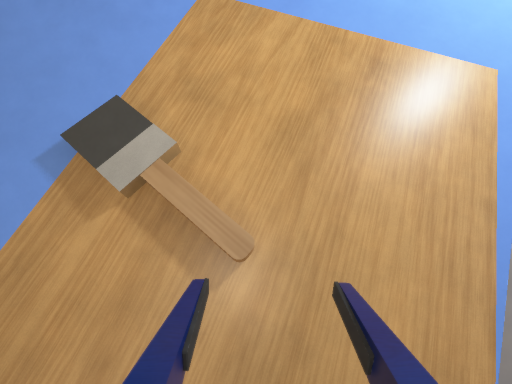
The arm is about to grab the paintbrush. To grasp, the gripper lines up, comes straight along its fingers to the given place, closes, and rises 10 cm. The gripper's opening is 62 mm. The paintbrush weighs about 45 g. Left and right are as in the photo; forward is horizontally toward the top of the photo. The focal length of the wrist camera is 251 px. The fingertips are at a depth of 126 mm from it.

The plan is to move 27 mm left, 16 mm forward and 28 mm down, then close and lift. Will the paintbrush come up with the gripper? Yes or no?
No

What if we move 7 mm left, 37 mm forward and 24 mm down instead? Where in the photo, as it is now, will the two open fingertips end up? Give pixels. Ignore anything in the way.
[207, 226] and [303, 228]

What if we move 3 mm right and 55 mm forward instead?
[220, 185] and [325, 188]

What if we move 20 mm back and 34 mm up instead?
[190, 340] and [368, 344]

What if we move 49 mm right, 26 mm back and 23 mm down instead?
[301, 337] and [414, 339]
